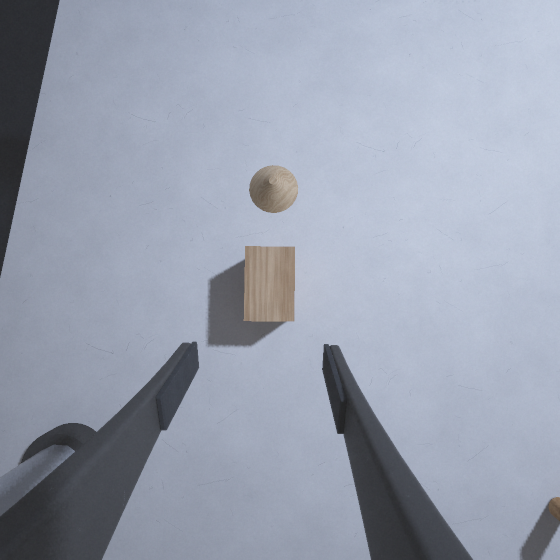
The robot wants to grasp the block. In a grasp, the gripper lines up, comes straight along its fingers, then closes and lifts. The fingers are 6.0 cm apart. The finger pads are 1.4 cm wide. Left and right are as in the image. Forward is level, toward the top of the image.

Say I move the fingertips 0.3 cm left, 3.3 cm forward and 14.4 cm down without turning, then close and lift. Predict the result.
It's held firmly, and lifts cleanly.
